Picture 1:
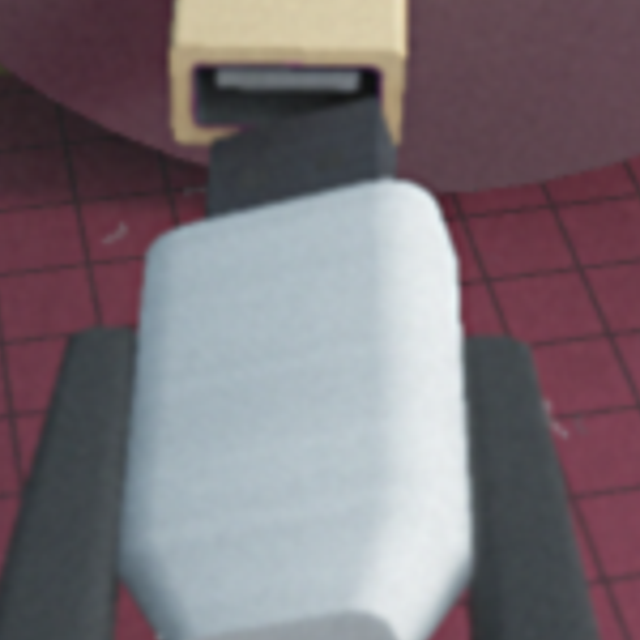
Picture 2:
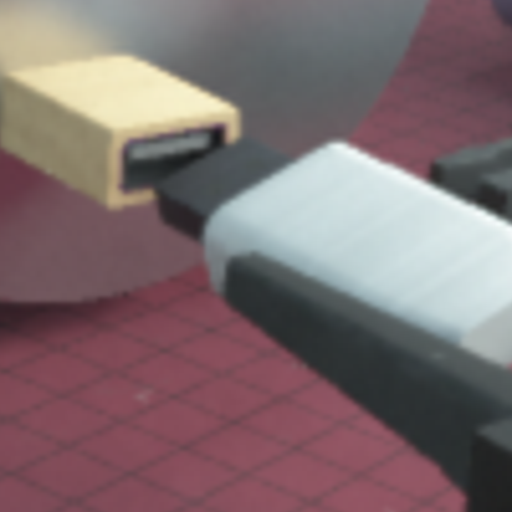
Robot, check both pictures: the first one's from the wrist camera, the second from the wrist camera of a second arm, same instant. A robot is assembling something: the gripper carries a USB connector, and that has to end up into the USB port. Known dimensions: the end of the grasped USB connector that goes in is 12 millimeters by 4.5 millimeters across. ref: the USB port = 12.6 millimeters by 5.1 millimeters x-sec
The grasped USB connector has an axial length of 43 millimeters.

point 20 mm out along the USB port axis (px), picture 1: (280, 297)
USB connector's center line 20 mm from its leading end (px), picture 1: (298, 348)
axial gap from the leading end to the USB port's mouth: 3.2 mm
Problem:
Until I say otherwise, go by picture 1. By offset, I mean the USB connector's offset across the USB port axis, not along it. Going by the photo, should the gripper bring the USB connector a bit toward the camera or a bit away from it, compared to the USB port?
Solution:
A bit toward the camera, 1.2 mm.
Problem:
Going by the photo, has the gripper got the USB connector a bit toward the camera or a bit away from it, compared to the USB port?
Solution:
A bit away from the camera, 1.2 mm.
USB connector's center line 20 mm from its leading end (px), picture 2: (334, 246)
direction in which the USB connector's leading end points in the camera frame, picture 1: [0.02, -0.74, 0.67]
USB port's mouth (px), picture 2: (174, 157)
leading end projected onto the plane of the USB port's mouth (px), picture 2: (183, 167)
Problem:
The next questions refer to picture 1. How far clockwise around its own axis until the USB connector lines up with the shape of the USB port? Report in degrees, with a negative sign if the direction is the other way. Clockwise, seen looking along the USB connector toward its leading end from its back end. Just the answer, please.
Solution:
19
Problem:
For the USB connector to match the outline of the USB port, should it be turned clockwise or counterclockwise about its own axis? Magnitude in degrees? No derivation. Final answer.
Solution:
clockwise, 19 degrees
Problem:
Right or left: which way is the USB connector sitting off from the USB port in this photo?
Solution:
right
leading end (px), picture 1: (303, 140)
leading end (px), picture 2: (202, 177)
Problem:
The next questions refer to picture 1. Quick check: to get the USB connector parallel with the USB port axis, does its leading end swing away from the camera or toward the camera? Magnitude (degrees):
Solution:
0 degrees
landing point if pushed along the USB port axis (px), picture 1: (303, 111)
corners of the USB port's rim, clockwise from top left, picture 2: (124, 143), (226, 124), (222, 171), (121, 191)
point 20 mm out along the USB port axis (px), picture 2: (304, 225)
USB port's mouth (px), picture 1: (287, 97)
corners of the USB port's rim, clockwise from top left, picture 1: (194, 64), (380, 68), (377, 128), (196, 124)
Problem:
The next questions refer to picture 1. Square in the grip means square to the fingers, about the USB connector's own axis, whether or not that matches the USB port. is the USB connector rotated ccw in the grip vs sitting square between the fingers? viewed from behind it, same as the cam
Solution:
yes
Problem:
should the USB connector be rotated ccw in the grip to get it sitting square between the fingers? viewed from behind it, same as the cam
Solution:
no
